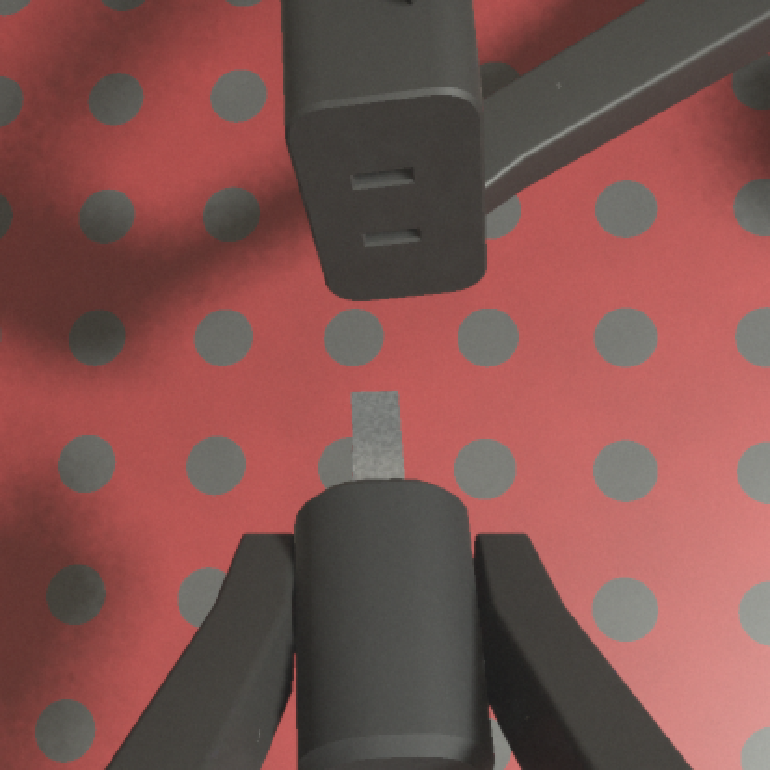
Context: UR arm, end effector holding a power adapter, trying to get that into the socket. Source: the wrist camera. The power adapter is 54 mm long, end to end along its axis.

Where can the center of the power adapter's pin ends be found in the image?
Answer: (373, 423)
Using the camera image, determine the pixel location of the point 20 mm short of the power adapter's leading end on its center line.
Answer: (380, 545)
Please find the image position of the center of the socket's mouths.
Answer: (387, 209)
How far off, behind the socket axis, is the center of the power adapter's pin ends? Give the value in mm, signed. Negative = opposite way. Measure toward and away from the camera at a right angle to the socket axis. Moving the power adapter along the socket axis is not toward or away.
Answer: 17.6
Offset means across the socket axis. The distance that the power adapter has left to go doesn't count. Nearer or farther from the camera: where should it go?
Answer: nearer
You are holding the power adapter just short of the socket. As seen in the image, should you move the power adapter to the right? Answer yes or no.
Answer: Yes
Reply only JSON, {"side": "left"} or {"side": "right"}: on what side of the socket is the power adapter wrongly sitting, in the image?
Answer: {"side": "left"}
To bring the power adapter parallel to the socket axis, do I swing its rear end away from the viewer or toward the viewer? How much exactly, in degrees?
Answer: Away, 14 deg
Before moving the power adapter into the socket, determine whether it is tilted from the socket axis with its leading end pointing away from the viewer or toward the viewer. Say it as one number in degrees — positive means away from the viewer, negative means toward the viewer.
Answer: 14
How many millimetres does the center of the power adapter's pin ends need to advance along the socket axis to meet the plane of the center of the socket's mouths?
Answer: 21.7 mm
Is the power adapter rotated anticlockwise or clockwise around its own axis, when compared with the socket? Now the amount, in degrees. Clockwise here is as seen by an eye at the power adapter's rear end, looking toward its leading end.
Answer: Clockwise, 8 deg
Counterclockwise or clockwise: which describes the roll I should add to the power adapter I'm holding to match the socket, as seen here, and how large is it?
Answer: Counterclockwise, 8°.
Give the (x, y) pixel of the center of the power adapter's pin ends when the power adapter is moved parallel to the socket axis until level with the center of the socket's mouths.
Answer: (366, 284)
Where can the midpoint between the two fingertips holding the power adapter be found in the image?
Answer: (384, 577)
